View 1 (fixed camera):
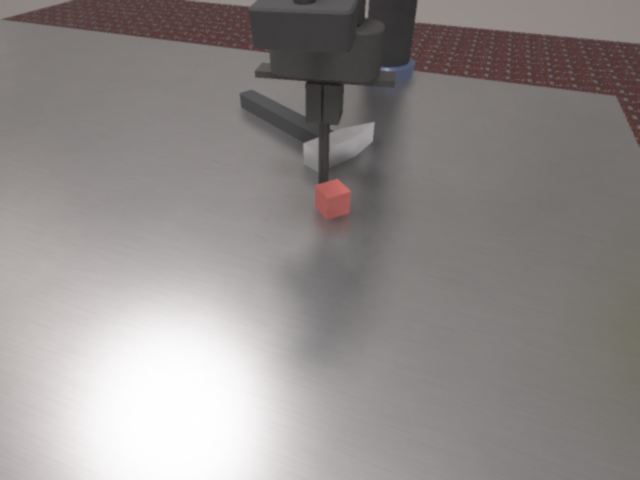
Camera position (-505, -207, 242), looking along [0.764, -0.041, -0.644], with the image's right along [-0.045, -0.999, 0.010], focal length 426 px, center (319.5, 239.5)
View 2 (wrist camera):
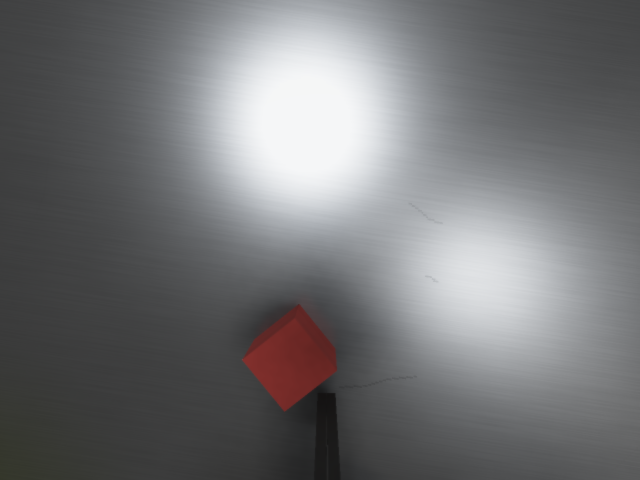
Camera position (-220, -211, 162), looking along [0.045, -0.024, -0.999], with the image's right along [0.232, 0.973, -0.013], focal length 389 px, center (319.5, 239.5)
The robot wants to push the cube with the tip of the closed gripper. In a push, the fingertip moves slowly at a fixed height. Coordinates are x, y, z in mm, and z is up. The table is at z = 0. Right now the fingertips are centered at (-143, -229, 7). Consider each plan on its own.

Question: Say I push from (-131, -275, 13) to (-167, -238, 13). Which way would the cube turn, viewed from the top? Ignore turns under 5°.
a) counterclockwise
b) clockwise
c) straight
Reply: a

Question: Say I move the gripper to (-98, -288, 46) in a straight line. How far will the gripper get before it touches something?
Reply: All the way

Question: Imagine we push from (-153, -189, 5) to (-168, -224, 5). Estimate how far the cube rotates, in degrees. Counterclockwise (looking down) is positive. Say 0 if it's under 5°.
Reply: 0

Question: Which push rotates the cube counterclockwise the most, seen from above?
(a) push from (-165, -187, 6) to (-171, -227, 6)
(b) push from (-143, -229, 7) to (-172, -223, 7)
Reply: (b)

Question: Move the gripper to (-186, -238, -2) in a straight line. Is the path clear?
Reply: No
